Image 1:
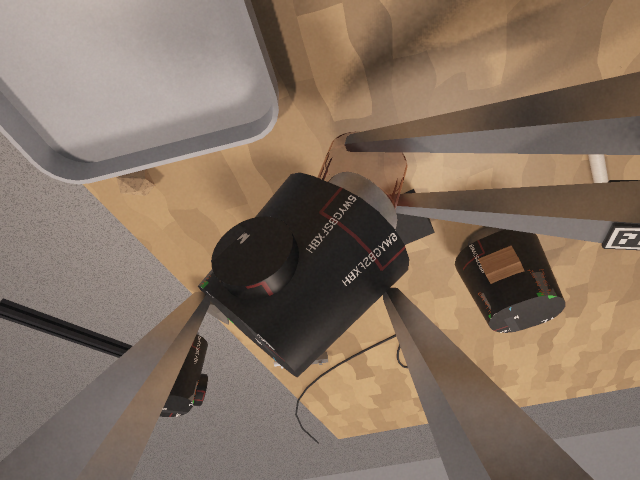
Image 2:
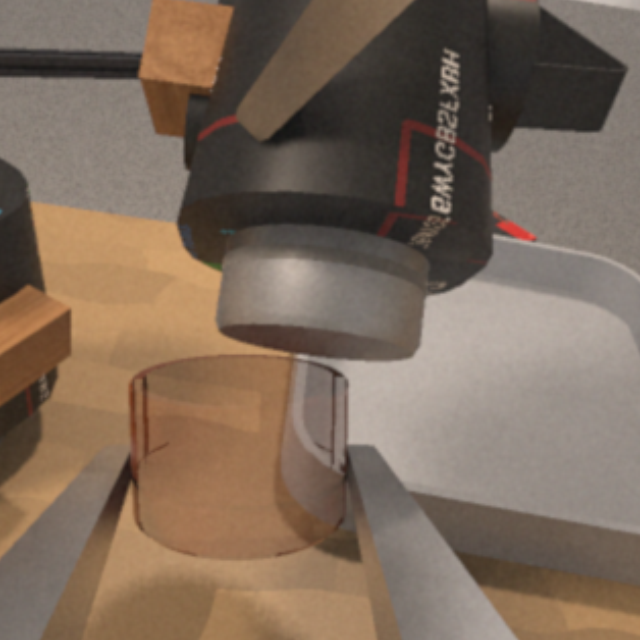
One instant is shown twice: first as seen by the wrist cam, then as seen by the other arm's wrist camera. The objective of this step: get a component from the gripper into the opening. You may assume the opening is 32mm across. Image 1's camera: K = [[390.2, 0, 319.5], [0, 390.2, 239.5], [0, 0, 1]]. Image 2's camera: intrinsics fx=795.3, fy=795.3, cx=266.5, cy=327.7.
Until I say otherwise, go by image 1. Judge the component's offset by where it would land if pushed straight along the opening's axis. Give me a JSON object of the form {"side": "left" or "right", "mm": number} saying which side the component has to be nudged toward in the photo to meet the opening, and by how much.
{"side": "left", "mm": 4.6}

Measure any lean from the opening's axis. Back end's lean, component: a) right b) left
b

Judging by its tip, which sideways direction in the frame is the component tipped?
Right

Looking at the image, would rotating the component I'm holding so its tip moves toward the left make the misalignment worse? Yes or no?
No

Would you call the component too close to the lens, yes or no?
Yes

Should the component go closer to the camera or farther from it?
Farther
